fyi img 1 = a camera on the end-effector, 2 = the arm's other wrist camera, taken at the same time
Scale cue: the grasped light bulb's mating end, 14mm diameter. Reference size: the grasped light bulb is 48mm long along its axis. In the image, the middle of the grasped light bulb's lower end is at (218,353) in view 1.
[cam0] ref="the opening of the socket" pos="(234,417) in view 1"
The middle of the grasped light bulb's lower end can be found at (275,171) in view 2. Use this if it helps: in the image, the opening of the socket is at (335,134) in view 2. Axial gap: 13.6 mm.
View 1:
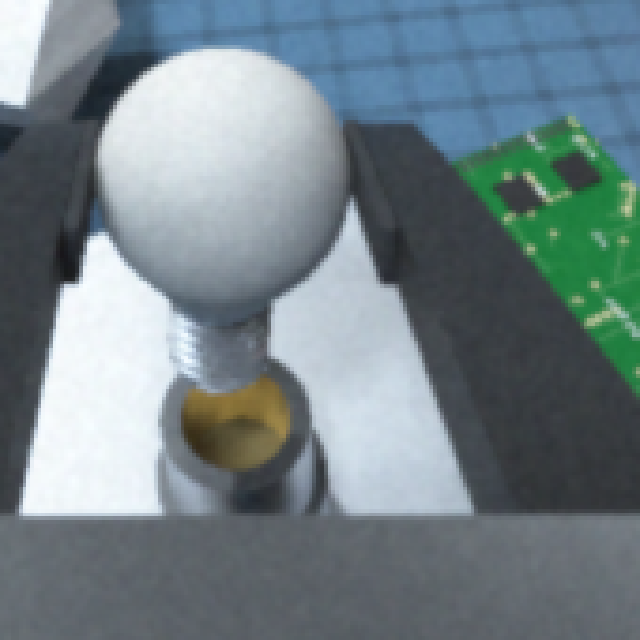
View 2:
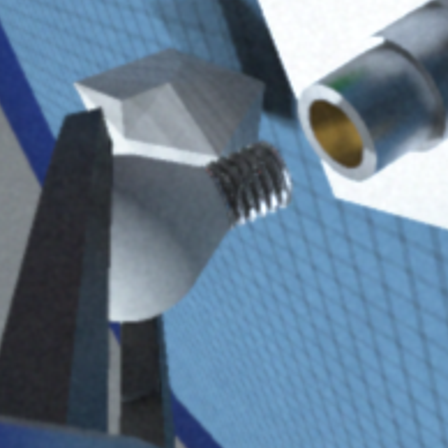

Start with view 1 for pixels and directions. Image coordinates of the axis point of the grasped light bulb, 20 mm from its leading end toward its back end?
(221,247)
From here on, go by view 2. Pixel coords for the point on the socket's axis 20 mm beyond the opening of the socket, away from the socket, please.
(252,186)
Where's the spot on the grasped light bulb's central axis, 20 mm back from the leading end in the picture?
(182,212)
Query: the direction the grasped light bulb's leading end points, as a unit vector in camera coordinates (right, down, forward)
[0.91, -0.39, 0.13]
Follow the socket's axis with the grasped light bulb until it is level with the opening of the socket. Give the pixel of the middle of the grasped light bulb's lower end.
(330,136)
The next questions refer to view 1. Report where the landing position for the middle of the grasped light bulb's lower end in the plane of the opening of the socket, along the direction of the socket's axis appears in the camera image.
(225,406)
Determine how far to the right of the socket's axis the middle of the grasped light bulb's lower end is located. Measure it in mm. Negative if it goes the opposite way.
-1.1
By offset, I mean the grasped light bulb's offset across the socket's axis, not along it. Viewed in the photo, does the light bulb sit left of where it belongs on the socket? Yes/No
Yes
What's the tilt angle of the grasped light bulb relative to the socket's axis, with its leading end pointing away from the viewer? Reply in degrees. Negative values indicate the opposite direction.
-7
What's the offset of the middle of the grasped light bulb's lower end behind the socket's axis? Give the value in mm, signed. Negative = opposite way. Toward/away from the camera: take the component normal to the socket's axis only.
1.7
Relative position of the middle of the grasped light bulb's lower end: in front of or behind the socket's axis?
Behind
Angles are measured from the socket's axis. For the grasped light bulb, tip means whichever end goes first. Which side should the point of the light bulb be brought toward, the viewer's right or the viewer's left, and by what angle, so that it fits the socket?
The viewer's right, 6°
